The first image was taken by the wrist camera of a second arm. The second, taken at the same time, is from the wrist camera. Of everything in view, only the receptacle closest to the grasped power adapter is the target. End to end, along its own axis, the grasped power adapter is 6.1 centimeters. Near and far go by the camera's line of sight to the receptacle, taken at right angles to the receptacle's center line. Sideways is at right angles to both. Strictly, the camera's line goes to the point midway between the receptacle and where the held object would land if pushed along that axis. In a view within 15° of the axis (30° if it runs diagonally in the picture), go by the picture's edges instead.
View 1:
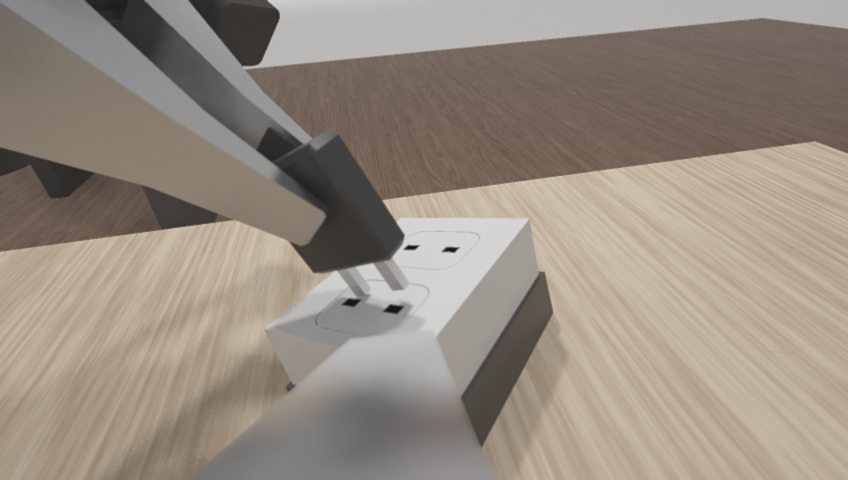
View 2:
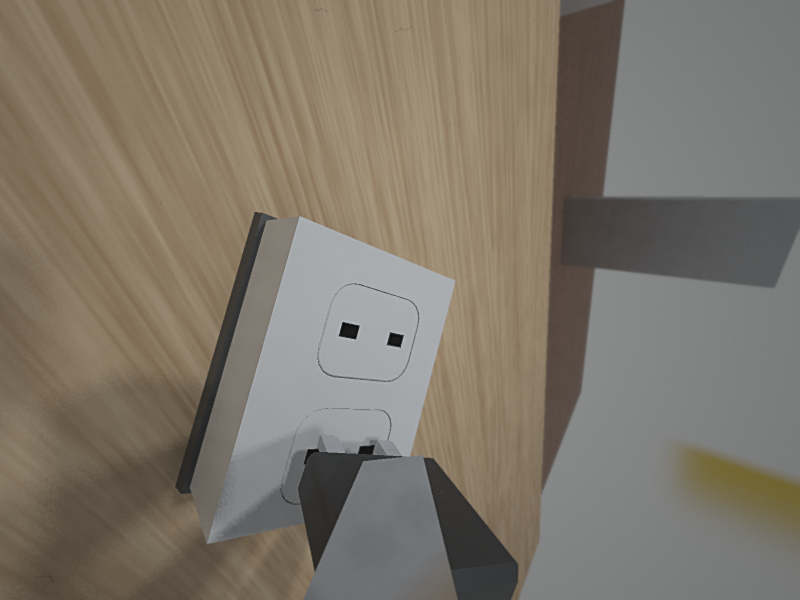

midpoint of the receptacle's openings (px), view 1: [371, 305]
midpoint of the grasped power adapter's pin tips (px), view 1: [382, 290]
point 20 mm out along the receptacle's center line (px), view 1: [354, 261]
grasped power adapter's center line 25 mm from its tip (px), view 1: [345, 240]
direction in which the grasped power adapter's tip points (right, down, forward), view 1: [0.50, 0.77, 0.38]
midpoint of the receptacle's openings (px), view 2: [342, 453]
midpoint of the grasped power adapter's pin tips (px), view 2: [356, 442]
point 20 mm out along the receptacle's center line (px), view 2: [372, 483]
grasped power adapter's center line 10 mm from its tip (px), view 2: [364, 459]
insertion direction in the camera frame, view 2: [-0.63, -0.13, 0.76]
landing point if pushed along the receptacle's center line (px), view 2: [351, 438]
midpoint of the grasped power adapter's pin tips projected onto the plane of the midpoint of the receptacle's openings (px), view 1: [384, 297]
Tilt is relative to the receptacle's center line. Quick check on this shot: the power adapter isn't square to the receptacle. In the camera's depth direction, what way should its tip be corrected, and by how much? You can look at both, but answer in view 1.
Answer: Away from the camera, 5°
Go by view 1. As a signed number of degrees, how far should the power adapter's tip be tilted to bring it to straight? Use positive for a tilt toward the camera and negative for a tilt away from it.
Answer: -5°
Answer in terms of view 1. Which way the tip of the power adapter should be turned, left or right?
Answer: It should be turned to the left.
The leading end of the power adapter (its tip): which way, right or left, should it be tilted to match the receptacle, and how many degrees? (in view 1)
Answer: Left, 15°
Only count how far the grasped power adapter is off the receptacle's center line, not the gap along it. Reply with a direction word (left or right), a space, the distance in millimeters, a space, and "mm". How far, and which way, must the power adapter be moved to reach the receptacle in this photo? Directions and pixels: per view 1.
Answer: left 5.8 mm
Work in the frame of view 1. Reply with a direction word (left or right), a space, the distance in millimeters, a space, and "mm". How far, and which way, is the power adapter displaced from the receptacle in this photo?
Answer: right 5.8 mm
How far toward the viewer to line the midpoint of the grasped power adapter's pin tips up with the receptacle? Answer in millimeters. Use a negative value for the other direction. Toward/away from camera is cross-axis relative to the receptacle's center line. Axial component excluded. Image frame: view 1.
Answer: 2.0
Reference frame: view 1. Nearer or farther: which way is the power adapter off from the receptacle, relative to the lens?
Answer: Farther
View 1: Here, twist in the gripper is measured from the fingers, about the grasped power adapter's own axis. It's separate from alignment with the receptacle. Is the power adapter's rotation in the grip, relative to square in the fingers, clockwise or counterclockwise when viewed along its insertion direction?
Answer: Clockwise
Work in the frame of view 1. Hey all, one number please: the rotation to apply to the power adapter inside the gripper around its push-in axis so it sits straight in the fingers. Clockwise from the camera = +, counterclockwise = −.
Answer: -28°
